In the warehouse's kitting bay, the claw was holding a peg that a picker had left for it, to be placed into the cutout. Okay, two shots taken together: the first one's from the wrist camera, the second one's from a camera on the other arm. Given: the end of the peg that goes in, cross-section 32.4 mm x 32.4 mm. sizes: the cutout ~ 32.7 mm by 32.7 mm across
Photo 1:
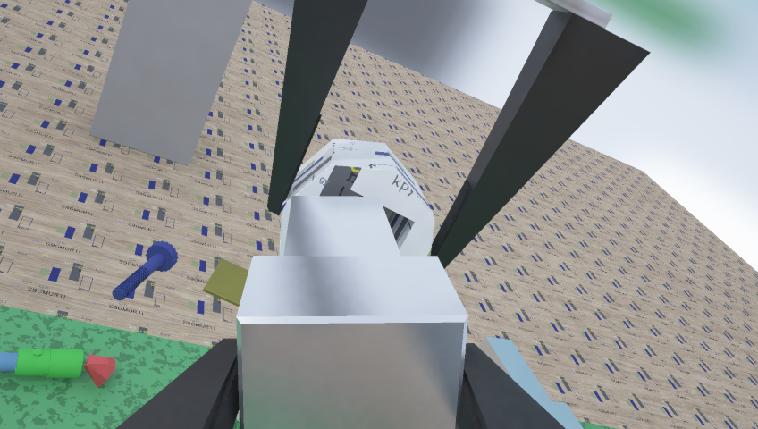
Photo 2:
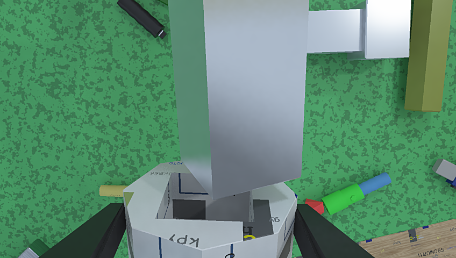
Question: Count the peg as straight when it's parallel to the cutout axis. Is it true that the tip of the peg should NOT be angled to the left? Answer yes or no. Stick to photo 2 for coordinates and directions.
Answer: no
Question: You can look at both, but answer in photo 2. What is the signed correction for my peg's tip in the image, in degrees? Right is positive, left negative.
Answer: -3°
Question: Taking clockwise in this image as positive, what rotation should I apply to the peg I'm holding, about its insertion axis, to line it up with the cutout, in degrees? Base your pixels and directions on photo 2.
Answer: +26°
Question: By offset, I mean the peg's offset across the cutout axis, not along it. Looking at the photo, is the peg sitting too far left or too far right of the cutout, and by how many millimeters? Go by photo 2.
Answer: Too far right, 10.5 mm
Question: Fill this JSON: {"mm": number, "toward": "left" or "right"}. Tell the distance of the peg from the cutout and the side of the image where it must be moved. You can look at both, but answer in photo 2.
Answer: {"mm": 10.5, "toward": "left"}
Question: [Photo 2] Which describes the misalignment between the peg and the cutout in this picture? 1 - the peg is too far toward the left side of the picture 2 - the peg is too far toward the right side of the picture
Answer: 2
